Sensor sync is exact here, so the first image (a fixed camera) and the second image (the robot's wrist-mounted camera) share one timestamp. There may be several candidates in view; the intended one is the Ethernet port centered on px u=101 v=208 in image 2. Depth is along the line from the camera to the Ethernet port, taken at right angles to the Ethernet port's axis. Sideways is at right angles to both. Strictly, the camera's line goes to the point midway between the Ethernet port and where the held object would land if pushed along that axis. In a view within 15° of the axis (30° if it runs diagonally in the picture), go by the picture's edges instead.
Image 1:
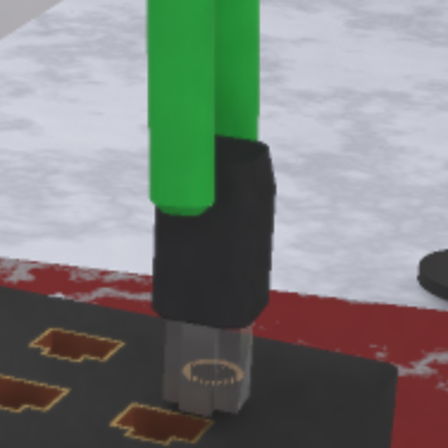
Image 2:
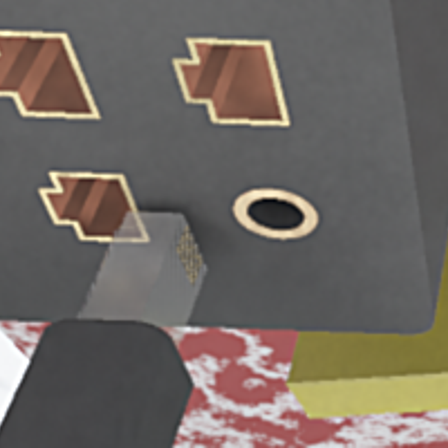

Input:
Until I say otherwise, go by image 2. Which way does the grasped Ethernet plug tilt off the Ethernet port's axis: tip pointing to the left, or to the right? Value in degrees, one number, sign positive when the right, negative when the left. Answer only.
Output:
1
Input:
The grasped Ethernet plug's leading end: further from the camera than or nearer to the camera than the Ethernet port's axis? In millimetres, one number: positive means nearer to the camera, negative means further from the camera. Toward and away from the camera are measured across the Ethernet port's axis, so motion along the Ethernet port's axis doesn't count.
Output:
-0.2
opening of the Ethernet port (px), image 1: [162, 423]
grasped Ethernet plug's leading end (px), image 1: [206, 399]
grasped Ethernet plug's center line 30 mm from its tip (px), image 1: [215, 212]
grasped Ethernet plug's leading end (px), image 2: [169, 239]
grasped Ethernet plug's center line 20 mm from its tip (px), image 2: [105, 397]
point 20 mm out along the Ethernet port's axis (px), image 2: [32, 364]
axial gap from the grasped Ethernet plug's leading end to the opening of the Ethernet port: 1.5 mm
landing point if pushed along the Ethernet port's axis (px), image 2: [173, 228]
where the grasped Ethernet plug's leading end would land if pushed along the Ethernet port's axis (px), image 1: [205, 408]
